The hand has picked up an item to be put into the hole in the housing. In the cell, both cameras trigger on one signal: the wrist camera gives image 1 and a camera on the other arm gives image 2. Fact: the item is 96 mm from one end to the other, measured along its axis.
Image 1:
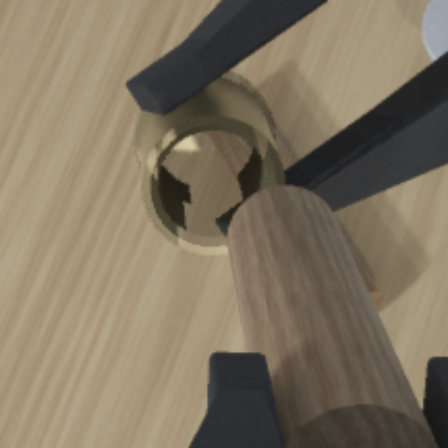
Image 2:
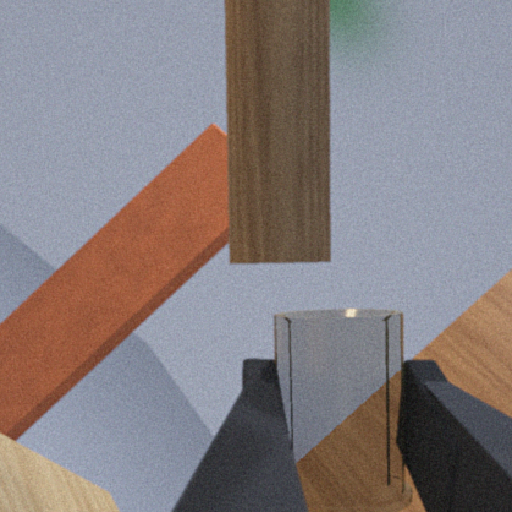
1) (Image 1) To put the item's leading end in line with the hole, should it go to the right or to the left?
left

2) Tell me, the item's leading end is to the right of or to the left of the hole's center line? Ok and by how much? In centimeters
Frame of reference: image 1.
1.0 cm right

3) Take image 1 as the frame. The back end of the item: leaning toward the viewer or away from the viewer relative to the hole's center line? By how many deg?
1° toward

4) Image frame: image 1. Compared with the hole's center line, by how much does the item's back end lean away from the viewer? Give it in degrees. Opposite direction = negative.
-1

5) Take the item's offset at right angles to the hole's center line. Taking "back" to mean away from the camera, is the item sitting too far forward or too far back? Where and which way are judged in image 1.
too far back

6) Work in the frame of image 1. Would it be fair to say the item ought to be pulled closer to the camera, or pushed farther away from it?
pulled

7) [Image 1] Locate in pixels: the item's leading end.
(283, 239)

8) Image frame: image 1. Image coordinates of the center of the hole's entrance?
(213, 186)

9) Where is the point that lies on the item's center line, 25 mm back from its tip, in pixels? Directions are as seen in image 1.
(297, 284)

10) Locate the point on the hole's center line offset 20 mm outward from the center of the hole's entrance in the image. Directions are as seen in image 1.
(219, 218)

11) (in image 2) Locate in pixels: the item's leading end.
(279, 262)

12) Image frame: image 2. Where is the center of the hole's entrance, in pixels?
(337, 313)

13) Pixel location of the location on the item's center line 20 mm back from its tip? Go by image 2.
(278, 160)

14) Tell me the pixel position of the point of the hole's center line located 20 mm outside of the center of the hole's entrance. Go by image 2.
(335, 216)

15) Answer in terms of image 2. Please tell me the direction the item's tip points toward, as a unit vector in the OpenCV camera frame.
[0.02, 0.99, 0.11]

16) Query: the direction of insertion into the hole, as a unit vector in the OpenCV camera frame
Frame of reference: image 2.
[0.03, 0.99, 0.10]

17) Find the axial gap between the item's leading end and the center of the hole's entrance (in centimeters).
1.1

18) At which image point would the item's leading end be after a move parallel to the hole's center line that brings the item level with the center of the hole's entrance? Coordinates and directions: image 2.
(281, 317)

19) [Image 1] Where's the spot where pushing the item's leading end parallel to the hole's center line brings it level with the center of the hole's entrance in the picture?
(277, 221)

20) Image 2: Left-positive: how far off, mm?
12 mm

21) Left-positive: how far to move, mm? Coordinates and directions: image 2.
-12 mm
